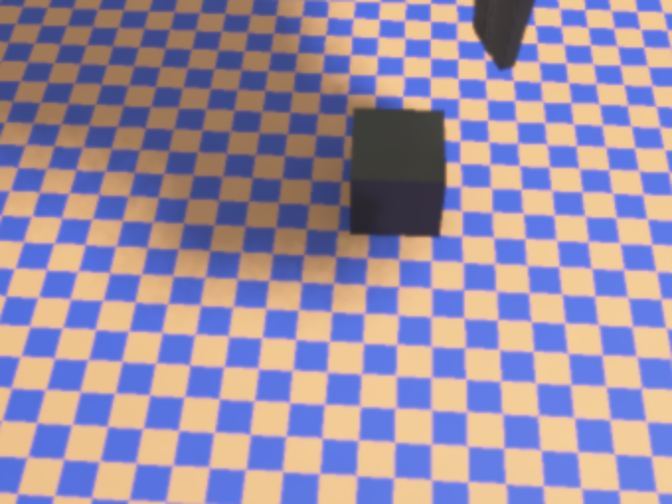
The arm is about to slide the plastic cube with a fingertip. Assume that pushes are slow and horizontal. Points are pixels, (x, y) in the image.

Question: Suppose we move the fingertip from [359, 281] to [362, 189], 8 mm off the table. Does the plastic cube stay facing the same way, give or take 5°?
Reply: No.
